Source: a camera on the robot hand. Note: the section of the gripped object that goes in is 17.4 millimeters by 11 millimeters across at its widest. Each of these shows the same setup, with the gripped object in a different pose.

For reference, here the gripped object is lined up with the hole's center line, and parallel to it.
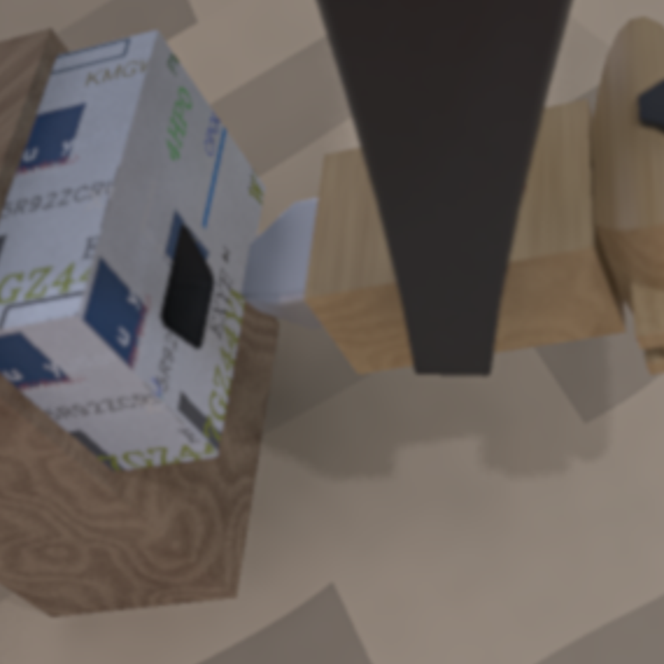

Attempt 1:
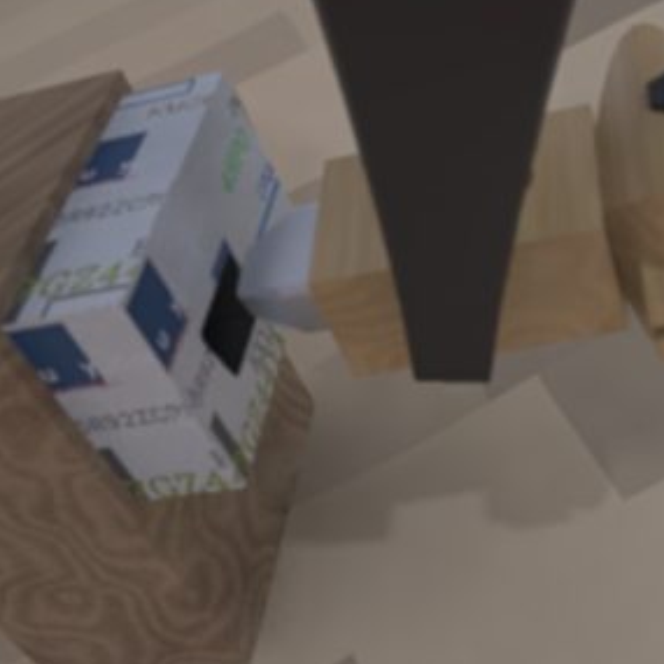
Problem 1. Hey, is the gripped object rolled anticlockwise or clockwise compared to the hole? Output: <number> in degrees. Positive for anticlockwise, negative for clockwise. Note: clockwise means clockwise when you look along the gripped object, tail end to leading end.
2.8
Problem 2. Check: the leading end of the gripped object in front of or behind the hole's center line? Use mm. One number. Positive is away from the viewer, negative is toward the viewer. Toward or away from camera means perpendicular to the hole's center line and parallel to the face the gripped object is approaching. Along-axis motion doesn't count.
-3.5

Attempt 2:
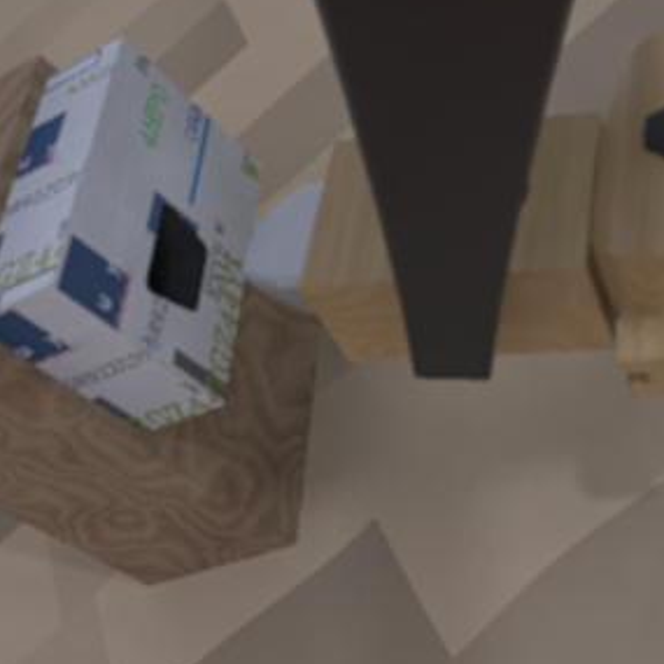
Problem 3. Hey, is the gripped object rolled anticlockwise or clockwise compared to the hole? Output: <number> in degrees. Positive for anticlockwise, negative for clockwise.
0.0
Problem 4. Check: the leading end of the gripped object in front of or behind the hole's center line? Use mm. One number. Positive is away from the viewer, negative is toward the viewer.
-12.1

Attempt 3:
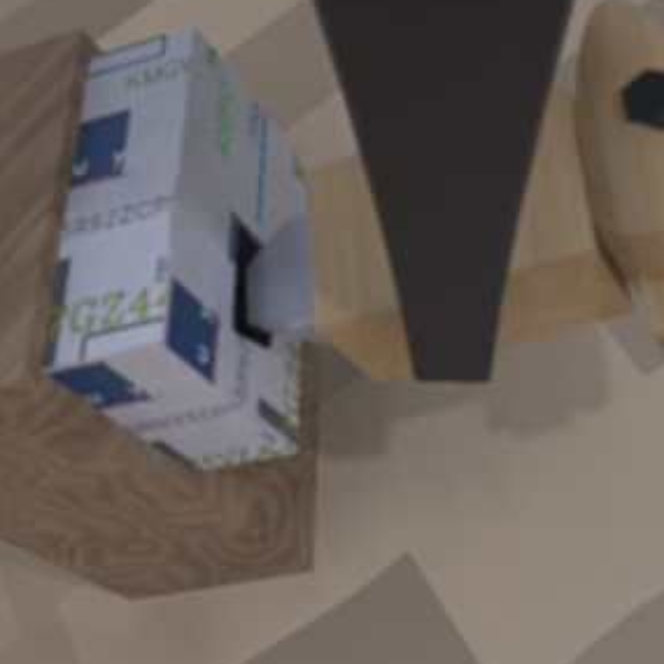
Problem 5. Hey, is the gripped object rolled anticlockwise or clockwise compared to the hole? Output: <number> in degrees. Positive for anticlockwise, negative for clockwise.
2.5
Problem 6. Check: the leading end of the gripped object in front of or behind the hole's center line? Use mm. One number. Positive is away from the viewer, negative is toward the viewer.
-1.1

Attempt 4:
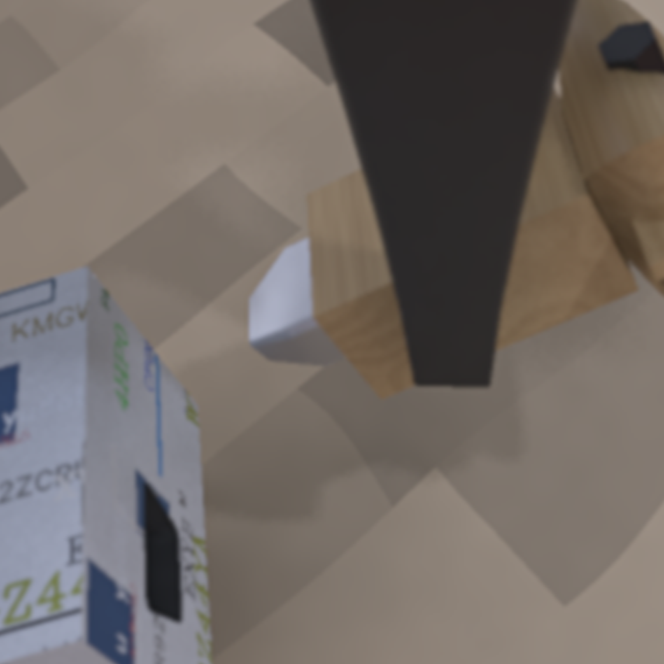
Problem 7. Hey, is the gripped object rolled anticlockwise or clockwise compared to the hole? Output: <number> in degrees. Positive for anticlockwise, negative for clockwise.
-8.6
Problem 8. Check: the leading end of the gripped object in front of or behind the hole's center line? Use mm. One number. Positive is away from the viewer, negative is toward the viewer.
13.7

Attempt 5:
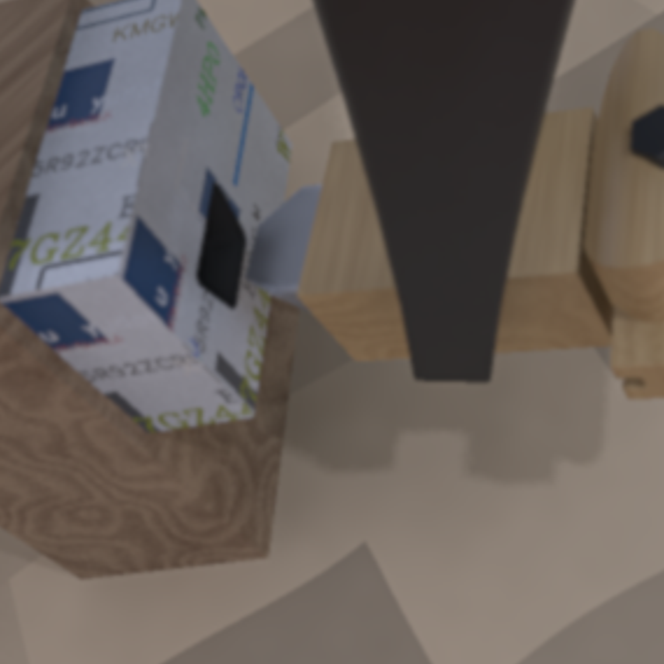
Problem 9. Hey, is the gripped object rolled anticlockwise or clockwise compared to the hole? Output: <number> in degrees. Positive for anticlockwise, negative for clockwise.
2.4
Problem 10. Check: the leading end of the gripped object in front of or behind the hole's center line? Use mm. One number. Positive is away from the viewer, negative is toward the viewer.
3.7

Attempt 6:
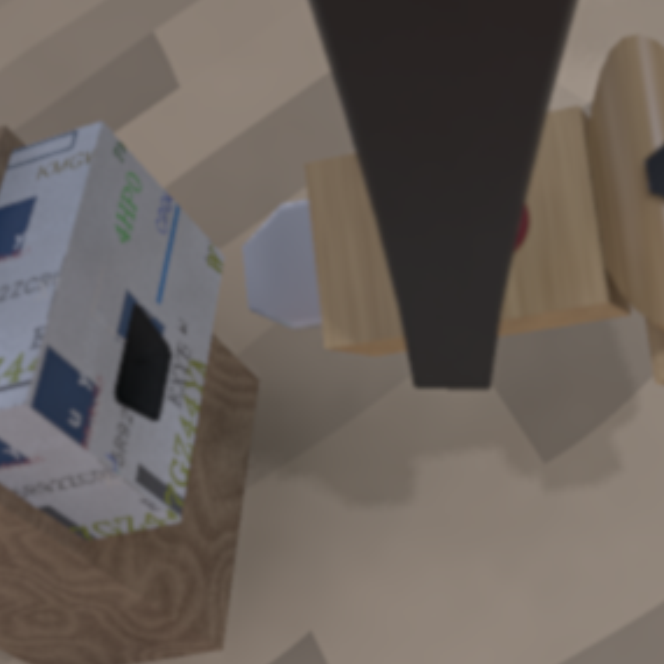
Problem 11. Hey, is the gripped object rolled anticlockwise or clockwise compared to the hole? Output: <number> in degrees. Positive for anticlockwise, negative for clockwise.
29.8
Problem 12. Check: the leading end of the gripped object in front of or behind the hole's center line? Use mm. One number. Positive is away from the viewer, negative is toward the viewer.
-4.9

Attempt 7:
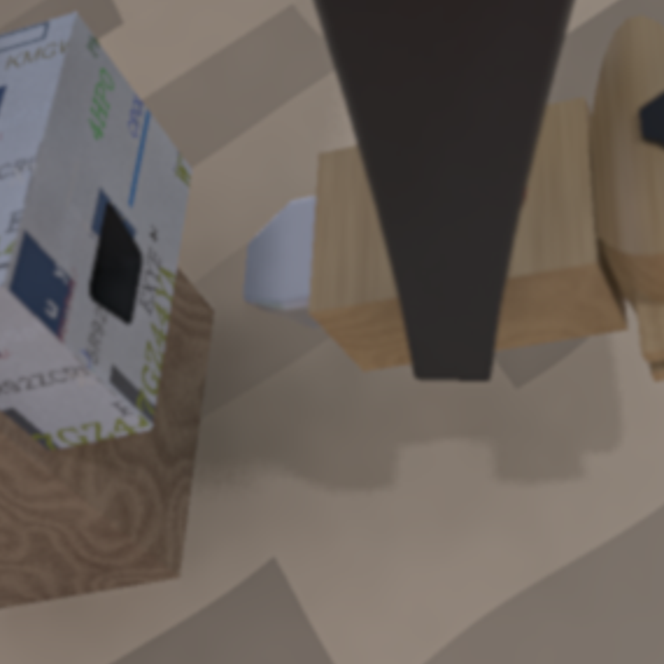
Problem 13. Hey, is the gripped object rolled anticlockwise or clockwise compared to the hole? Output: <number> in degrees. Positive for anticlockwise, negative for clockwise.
7.4
